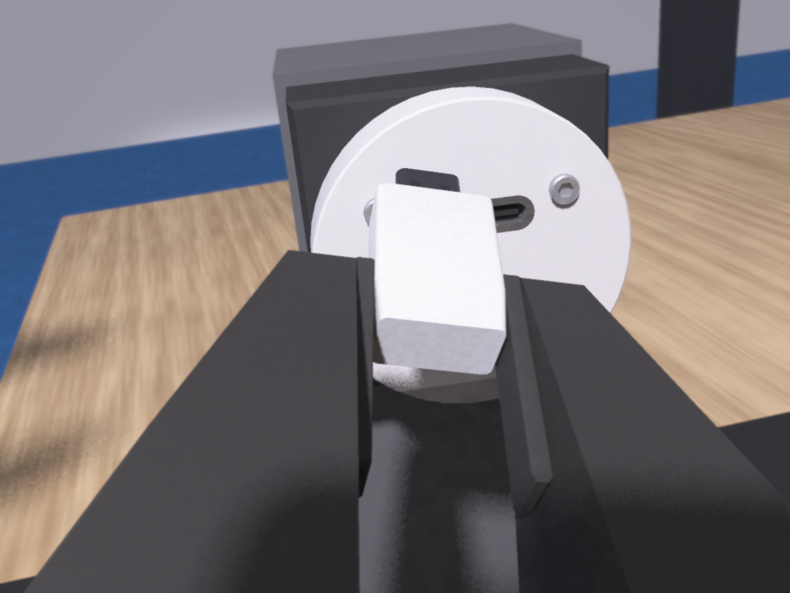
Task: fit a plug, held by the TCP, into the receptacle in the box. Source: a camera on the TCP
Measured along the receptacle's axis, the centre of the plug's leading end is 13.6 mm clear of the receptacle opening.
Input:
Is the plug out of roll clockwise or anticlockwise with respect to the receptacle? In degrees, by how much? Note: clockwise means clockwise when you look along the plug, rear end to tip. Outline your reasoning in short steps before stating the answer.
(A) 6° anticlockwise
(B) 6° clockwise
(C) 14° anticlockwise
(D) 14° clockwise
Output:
Across its tip, its midline runs from [395, 173] to [458, 181]
Matched to the receptacle, that would run from [395, 179] to [459, 175]
So it's rolled about 14° clockwise
Final answer: D
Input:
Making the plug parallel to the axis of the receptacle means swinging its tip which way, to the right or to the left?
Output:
Left
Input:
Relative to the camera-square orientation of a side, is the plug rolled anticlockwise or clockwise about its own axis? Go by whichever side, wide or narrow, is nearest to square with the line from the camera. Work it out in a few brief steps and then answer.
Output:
Across its tip, its midline runs from [395, 173] to [458, 181]
Square to the camera, that would run from [395, 179] to [459, 175]
So it's rolled about 14° clockwise
Final answer: Clockwise
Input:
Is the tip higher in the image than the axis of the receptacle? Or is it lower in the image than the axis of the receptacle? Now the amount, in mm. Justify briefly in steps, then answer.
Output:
Tip at [427, 177], receptacle at [498, 215]
Gap along the axis ≈ 13.6 mm
Pushed straight in, it lands at [412, 154]
Its miss has a component of 63.6 px toward the top of the picture
Scale that way ≈ 6.65 px/mm
Offset = 63.6 / 6.65 = 9.6 mm
Final answer: 9.6 mm higher
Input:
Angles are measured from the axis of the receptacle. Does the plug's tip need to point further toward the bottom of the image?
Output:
Yes
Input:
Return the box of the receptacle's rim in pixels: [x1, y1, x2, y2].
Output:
[469, 203, 526, 227]
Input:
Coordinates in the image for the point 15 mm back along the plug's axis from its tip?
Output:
[432, 257]
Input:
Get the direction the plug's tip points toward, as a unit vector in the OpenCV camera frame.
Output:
[-0.01, -0.71, 0.70]
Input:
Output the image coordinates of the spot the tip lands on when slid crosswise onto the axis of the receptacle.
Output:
[522, 244]
